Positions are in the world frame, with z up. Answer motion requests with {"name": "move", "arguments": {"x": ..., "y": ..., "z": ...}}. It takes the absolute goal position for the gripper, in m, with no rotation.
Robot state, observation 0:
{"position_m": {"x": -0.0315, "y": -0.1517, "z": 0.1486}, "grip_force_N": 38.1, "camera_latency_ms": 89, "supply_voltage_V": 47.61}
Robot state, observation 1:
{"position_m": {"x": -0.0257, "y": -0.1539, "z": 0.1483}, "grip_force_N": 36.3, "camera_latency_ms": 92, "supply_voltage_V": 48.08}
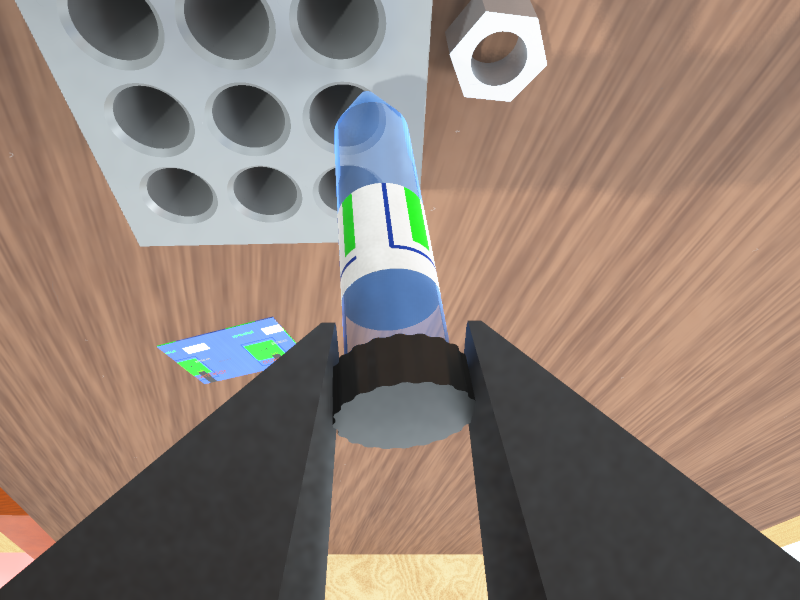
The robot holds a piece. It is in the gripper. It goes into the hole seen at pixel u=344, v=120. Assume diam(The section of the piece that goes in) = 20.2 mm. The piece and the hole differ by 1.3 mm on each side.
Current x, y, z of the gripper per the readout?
{"x": -0.0257, "y": -0.1539, "z": 0.1483}
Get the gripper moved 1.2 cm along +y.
{"name": "move", "arguments": {"x": -0.0257, "y": -0.1419, "z": 0.1483}}
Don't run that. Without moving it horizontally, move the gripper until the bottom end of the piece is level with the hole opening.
{"name": "move", "arguments": {"x": -0.0257, "y": -0.1539, "z": 0.1380}}
